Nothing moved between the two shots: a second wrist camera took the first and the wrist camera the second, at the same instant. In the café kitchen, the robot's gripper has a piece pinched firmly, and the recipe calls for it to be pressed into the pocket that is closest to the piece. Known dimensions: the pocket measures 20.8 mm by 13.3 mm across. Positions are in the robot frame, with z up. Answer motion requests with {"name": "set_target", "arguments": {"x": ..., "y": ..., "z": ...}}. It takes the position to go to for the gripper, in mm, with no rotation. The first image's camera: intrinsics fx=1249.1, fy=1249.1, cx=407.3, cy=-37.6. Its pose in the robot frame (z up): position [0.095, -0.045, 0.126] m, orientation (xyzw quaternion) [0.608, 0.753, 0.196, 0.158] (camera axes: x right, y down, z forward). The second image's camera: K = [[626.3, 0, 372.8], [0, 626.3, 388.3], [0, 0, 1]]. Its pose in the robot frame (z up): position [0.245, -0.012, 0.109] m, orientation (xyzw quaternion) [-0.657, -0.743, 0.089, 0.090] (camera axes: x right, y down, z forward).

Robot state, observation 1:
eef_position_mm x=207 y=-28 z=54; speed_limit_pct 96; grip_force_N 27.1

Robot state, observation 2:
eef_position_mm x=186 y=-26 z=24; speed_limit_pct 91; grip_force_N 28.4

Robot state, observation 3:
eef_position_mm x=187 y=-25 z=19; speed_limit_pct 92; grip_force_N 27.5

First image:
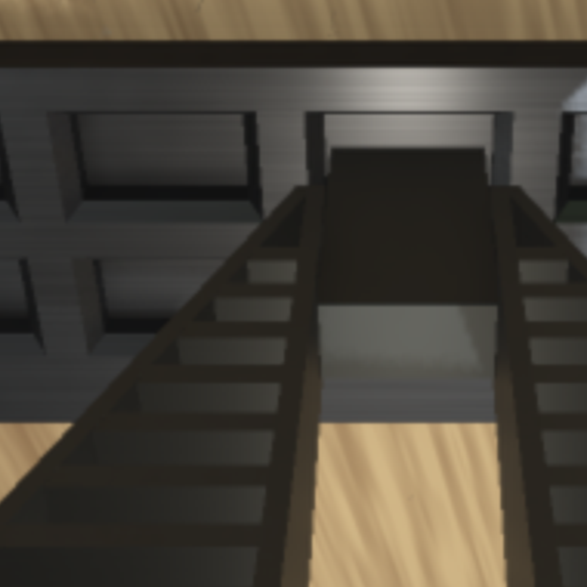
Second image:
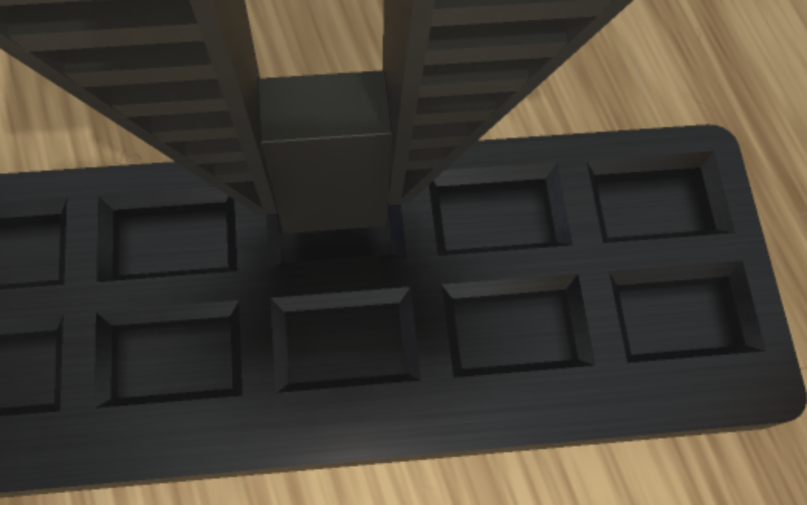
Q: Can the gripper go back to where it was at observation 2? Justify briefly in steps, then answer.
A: Now at x=187 y=-25 z=19
Move by x=-1 y=-1 z=5
x: 187 - 1 = 186
y: -25 - 1 = -26
z: 19 + 5 = 24
=> {"name": "set_target", "arguments": {"x": 186, "y": -26, "z": 24}}

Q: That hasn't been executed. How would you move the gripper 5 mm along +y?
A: {"name": "set_target", "arguments": {"x": 187, "y": -20, "z": 19}}
